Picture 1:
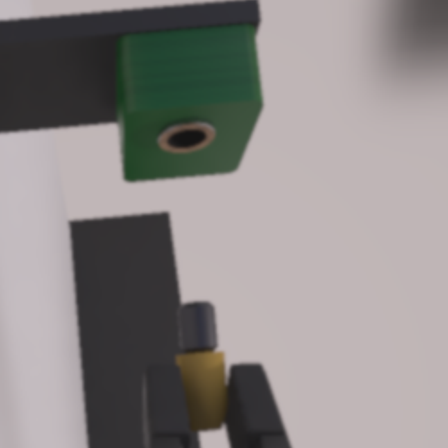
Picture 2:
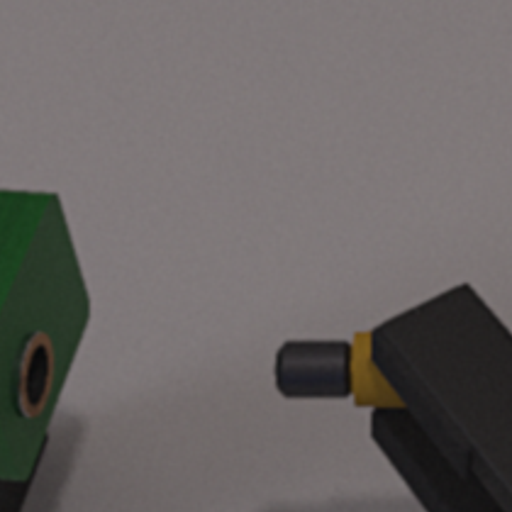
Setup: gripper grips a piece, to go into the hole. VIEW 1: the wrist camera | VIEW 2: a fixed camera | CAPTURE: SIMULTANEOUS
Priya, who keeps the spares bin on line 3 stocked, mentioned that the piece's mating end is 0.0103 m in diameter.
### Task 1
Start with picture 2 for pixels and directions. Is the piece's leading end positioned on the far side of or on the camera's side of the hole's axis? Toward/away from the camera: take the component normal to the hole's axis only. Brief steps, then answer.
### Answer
Picture 2: tip at (277, 369), hole at (37, 374)
Picture 1: tip at (195, 302), hole at (186, 138)
Let g be the gap along the axis, d the offset away from picture 2's camera, and s the offset downward in picture 2
s ≈ -4.7 mm
In picture 2 it looks 41.9 mm out along the axis: 0.93 g + 0.36 d = 41.9
In picture 1 it looks -2.4 mm across the axis (right is positive): -0.88 d - 0.47 s = -2.4
Solving: g = 43.0 mm, d = 5.2 mm
Answer: far side
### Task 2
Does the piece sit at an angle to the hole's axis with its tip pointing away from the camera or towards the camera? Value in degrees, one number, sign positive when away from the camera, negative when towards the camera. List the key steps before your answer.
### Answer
If it were straight, the piece would be seen about 77° from end-on
It's seen about 81° from end-on
Its tail end leans 81 - 77 = 4° away from the camera, so its tip points towards the camera
Answer: -4
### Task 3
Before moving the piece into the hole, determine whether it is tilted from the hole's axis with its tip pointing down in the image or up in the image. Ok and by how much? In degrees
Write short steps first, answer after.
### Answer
Tip at (277, 369)
10 mm back along its center line: (333, 369)
If it were straight, that would be at (332, 374)
The difference has a component of 5.4 px up in the image
At about 5.74 px/mm, that's 5.4 / 5.74 = 0.9 mm
Its tail end leans asin(0.9 / 10) = 5° that way, so its tip points down in the image
Answer: down, 5°
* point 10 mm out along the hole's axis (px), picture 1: (190, 174)
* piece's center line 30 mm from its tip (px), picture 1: (205, 411)
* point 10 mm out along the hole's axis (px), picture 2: (90, 379)
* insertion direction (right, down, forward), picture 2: [-0.98, -0.05, 0.19]
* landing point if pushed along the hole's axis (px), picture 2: (51, 349)
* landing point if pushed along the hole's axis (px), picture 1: (179, 151)
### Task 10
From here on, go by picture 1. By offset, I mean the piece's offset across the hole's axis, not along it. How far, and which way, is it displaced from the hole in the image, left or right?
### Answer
2.4 mm left
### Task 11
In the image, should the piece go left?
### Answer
No
